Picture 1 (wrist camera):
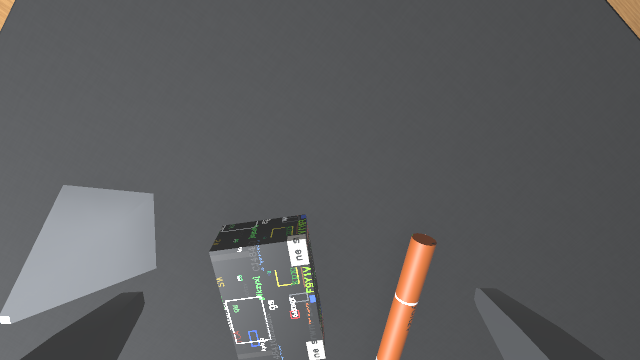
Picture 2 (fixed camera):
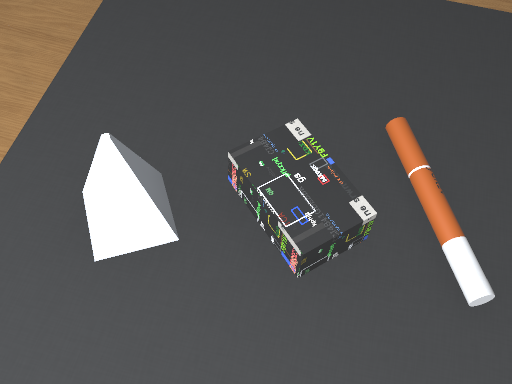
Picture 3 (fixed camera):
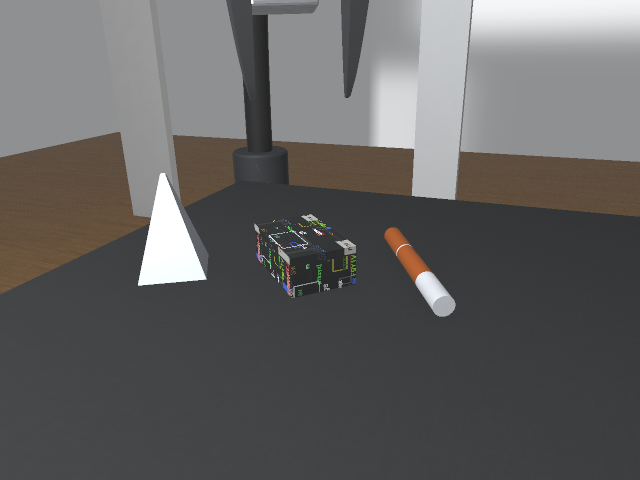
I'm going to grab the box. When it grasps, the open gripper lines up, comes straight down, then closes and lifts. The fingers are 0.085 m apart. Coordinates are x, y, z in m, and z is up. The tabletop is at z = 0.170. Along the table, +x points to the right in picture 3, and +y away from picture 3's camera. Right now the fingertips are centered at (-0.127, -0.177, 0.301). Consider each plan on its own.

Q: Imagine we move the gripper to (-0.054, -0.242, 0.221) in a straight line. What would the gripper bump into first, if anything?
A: Nothing

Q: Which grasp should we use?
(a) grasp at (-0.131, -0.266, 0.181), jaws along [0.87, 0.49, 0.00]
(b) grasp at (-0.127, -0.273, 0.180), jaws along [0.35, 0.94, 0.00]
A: (a)

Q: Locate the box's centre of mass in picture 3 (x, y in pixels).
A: (302, 252)

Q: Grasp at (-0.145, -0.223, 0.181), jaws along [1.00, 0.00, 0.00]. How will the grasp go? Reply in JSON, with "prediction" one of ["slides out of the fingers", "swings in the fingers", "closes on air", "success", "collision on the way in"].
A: {"prediction": "slides out of the fingers"}

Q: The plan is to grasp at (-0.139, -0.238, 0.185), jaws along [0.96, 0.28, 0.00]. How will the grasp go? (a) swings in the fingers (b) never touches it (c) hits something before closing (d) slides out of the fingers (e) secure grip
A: e

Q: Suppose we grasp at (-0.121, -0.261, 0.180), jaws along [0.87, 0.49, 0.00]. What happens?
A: It's held firmly, and lifts cleanly.

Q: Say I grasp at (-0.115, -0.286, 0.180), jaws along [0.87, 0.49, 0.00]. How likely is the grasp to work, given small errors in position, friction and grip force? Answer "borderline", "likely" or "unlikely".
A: likely

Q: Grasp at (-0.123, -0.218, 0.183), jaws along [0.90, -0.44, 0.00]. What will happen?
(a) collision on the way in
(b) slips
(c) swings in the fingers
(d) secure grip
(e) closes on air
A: b

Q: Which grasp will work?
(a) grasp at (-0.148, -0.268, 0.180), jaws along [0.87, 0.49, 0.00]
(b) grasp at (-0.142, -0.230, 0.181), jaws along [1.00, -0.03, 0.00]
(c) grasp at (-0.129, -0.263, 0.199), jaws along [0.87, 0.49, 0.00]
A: (c)

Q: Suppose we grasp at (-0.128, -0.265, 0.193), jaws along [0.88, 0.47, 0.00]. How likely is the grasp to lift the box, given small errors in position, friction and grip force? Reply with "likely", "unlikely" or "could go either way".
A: likely
